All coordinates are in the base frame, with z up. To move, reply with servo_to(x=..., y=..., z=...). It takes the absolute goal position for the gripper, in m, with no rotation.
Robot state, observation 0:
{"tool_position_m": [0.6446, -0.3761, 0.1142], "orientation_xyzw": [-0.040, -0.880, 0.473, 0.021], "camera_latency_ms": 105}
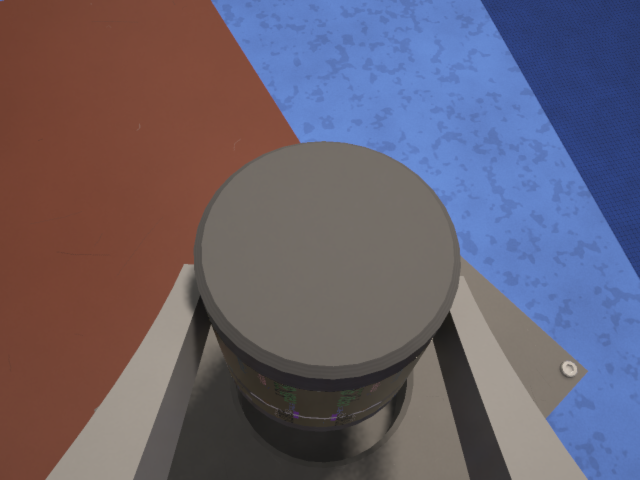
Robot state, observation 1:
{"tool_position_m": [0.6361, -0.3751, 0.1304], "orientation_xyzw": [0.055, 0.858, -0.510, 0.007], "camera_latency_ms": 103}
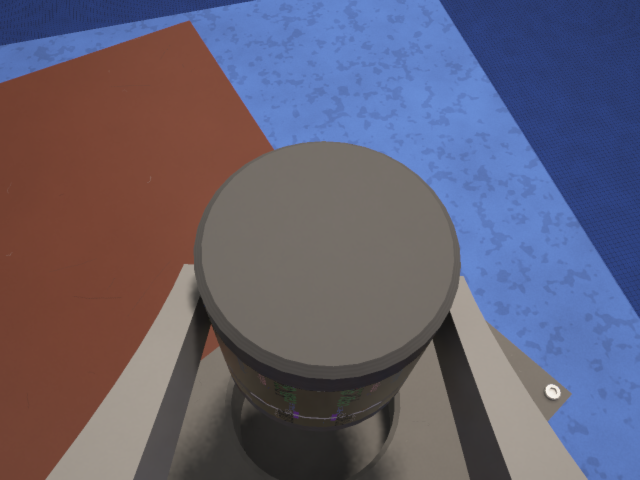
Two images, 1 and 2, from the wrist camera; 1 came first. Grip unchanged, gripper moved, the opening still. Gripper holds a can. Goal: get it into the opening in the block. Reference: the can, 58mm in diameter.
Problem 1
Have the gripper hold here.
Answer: servo_to(x=0.6361, y=-0.3751, z=0.1304)

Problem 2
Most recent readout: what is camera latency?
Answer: 103 ms

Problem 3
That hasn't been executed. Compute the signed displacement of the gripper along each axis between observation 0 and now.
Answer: [-0.0085, 0.0010, 0.0162]
